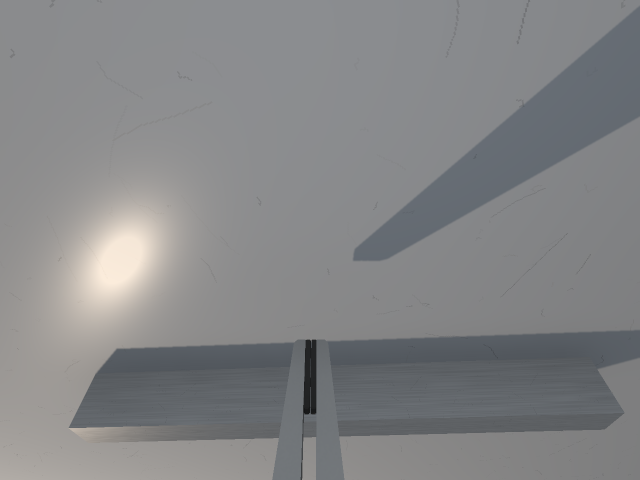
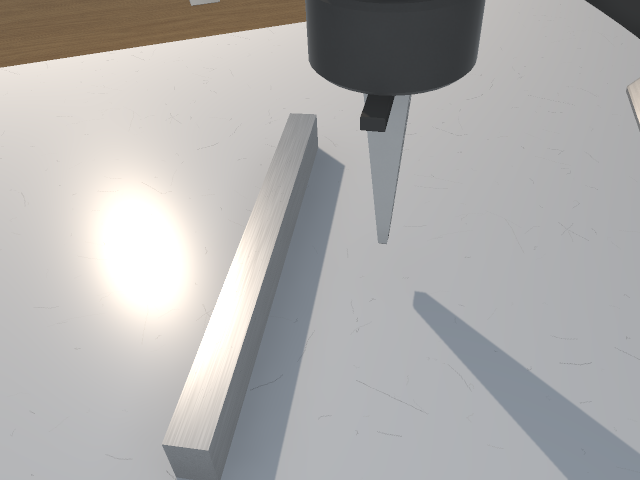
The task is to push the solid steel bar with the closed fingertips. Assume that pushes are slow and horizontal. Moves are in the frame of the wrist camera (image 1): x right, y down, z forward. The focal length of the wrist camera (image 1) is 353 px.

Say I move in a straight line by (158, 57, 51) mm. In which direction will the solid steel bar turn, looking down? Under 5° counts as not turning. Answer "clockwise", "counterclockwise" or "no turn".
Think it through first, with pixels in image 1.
The push goes from (311, 342) to (619, 424).
In image 1, it goes mostly right.
The center of mass is at (337, 400). Projected to the push's height, it's at (338, 417).
The push's line passes above the center of mass.
Pushing right, above the center of mass, turns it clockwise.
Answer: clockwise

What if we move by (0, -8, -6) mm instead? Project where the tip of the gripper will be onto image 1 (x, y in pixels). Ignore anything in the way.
(310, 324)

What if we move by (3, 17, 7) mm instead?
(319, 380)
